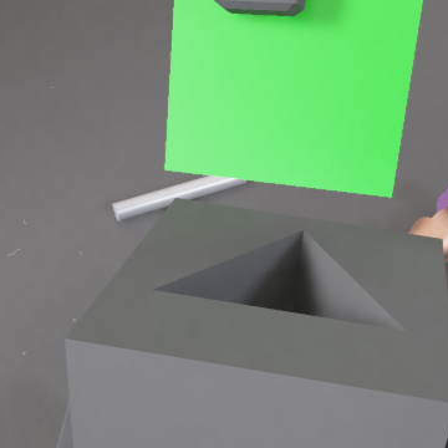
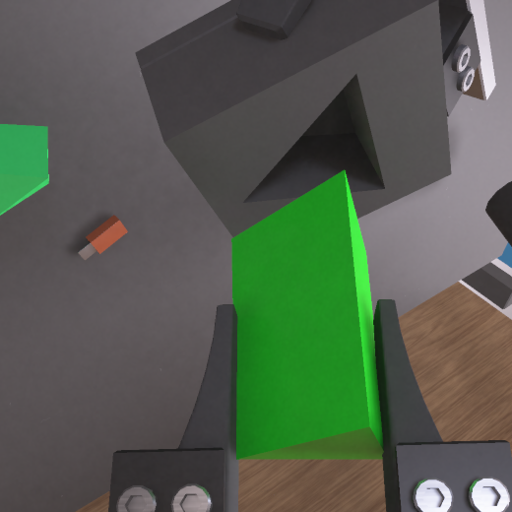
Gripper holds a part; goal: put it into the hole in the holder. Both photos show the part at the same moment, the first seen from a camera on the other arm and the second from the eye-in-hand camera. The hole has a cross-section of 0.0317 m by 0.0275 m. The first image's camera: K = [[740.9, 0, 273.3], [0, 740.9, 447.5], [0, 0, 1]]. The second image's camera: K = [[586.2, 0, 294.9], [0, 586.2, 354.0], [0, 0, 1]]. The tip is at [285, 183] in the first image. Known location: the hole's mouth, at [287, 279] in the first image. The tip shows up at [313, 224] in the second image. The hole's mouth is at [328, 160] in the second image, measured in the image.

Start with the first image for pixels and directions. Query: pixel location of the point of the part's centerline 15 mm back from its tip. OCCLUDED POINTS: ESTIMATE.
[299, 57]
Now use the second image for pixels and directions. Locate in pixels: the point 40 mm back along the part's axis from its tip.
[329, 433]
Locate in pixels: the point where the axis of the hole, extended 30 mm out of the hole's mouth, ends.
[389, 286]
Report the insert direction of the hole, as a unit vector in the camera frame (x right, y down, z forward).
[-0.32, -0.85, 0.43]
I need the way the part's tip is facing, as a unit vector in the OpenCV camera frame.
[-0.05, -0.94, 0.35]
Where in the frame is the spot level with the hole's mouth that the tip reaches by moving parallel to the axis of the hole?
[296, 185]
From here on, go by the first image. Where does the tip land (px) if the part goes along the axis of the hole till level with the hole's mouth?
[277, 255]
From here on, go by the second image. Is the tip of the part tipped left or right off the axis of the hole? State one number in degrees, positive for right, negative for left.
17
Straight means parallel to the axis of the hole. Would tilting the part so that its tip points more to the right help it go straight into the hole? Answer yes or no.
no
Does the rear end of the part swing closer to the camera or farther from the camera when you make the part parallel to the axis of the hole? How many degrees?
Closer, 1°
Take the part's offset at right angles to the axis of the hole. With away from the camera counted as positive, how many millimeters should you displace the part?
-2 mm
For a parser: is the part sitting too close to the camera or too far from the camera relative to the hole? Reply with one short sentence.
It is too far from the camera.
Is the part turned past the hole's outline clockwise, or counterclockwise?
clockwise
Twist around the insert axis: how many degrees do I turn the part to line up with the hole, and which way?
3°, counterclockwise
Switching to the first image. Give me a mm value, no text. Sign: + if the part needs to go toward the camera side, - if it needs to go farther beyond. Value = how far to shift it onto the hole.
8
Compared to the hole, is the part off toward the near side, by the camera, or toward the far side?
Toward the far side, 8 mm.
